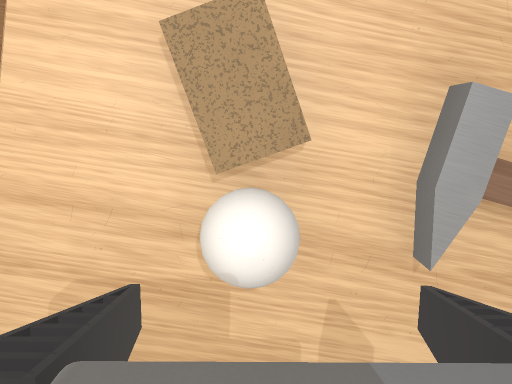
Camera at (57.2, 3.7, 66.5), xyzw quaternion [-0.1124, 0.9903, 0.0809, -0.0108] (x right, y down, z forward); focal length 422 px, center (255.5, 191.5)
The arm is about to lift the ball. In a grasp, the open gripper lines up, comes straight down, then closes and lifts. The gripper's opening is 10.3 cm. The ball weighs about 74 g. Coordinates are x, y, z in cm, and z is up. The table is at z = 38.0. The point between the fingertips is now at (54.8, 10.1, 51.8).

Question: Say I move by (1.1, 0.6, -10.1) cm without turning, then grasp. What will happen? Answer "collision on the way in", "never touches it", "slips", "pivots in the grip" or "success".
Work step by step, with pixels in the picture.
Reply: Open fingertips: (164, 240) and (334, 241)
Their height above the table: 3.7 cm
Way in: clear.
The fingers overlap it by 2.5 cm from their tips.
Width at the pads: 6.0 cm
Once gripped, the pads press on it about 10° from head-on.
Weight: about 74 g
Center of mass: (249, 237), 0.0 cm horizontally from the middle of where it's gripped
The pads can hold that.
Answer: success

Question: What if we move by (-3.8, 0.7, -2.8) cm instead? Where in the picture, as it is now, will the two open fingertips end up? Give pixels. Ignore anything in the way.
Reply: (239, 309) and (471, 311)

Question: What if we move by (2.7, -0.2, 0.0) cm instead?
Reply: (69, 285) and (350, 287)

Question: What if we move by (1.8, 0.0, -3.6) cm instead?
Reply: (123, 263) and (351, 264)

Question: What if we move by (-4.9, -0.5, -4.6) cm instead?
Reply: (268, 277) and (482, 278)
